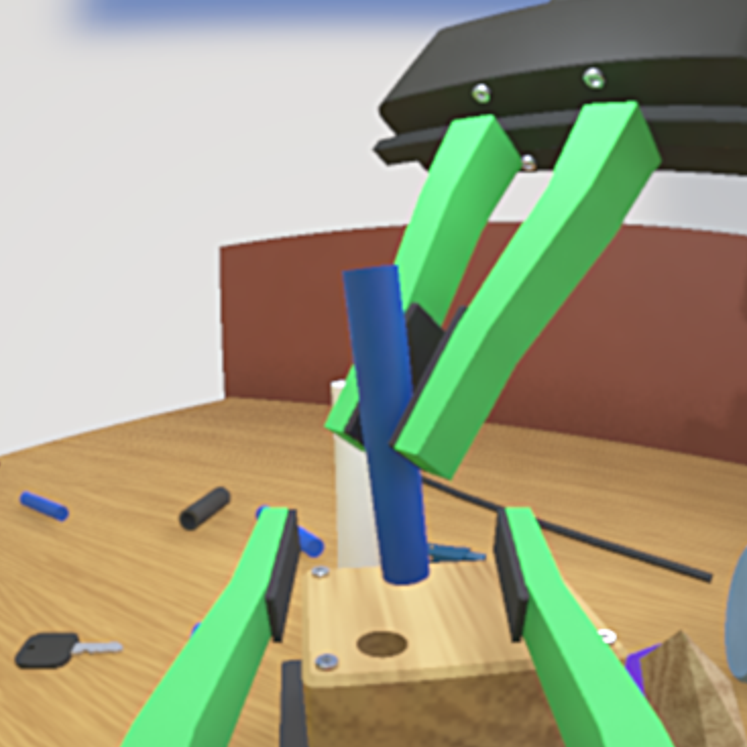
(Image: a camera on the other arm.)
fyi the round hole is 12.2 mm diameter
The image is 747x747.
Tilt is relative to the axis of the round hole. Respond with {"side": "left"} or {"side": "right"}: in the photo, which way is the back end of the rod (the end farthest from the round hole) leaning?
{"side": "left"}
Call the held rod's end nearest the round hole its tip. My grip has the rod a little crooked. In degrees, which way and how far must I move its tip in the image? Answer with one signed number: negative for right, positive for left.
7°
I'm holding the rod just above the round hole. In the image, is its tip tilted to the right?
Yes
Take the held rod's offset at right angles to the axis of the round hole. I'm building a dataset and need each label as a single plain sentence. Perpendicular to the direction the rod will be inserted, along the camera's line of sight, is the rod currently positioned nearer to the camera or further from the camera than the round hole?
It is positioned further from the camera.
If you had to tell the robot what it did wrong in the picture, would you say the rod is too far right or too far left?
I'd say it's too far right.
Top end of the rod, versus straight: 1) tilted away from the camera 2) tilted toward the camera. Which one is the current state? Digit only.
2
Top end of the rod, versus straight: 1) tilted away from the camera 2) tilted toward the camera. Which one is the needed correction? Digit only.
1
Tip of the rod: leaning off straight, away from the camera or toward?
Away
